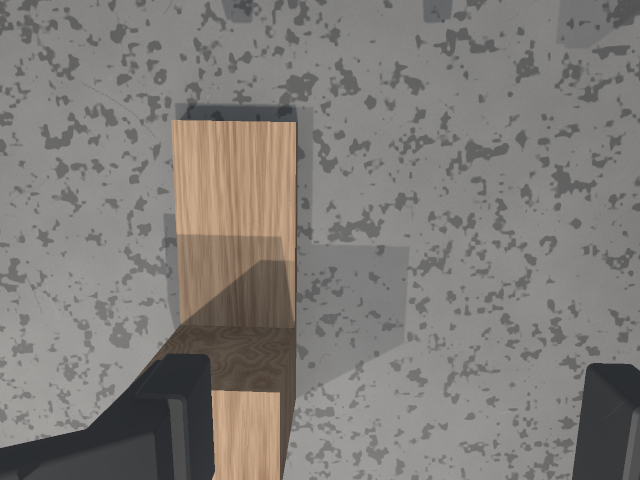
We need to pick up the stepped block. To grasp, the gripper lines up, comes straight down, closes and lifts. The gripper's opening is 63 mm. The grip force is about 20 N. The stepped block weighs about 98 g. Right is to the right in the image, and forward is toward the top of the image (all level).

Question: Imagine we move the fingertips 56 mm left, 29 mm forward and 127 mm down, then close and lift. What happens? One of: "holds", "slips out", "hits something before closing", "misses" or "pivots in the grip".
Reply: holds

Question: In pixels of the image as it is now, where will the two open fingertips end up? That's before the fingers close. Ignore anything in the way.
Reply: (152, 182) and (302, 183)
